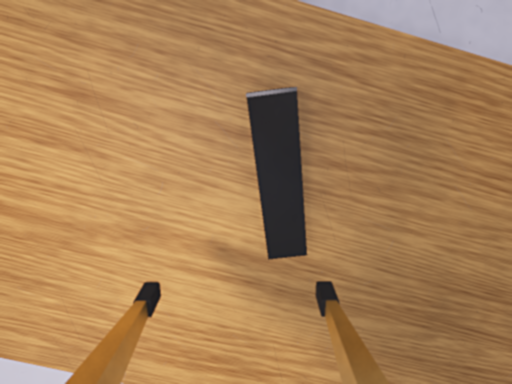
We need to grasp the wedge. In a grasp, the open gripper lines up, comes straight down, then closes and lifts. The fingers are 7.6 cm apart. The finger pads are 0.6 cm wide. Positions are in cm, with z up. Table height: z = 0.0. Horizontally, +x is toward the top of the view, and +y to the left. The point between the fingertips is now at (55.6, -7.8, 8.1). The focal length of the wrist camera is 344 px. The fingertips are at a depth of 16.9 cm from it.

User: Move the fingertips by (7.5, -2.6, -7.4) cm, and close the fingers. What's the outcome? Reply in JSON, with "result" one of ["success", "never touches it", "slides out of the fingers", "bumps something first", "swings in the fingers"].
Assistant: {"result": "success"}
